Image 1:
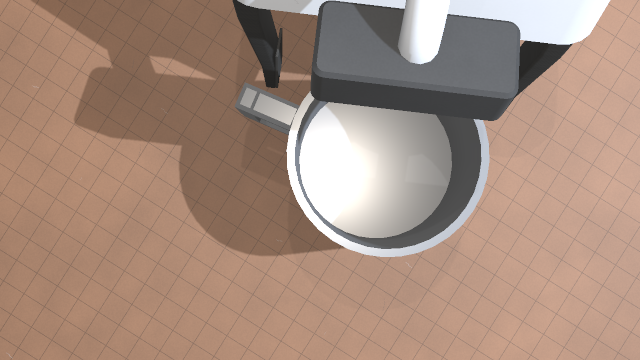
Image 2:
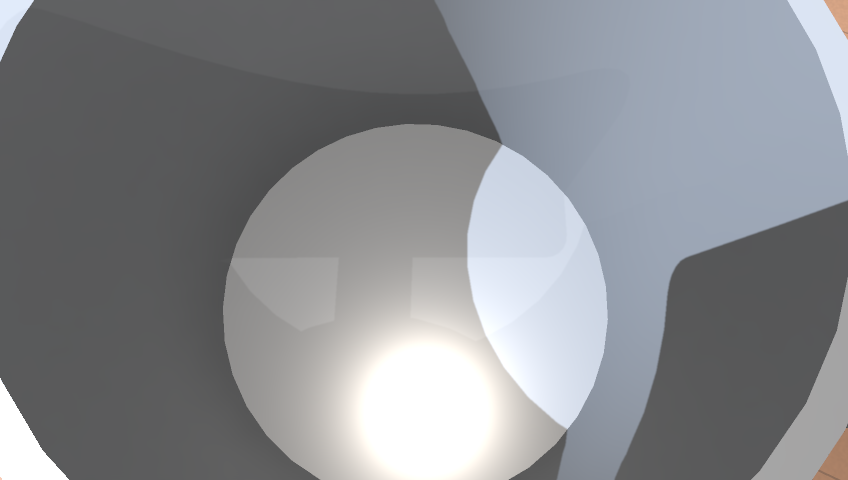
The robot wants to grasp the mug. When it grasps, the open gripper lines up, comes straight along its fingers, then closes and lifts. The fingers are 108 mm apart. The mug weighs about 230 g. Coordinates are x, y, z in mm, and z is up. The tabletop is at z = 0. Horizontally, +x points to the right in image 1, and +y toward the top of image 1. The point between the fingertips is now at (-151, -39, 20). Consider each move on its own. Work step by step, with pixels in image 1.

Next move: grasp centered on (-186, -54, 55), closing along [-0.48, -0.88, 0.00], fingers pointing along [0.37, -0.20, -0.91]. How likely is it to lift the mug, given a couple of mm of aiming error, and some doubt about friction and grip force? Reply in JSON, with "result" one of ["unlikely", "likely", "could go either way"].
Open fingertips: (259, 212) and (371, 8)
Their height above the table: 55 mm
Way in: clear.
The fingers overlap it by 25 mm from their tips.
Width at the pads: 41 mm
Once gripped, the pads press on it head-on.
Weight: about 230 g
Center of mass: (369, 155)
The pads can hold that.
Answer: {"result": "likely"}

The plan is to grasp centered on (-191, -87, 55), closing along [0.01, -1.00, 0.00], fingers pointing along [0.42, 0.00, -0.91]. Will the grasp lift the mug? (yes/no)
Open fingertips: (305, 63) and (307, 296)
Their height above the table: 55 mm
Way in: clear.
The fingers overlap it by 26 mm from their tips.
Width at the pads: 58 mm
Once gripped, the pads press on it head-on.
Weight: about 230 g
Center of mass: (369, 155)
The pads can hold that.
Answer: yes
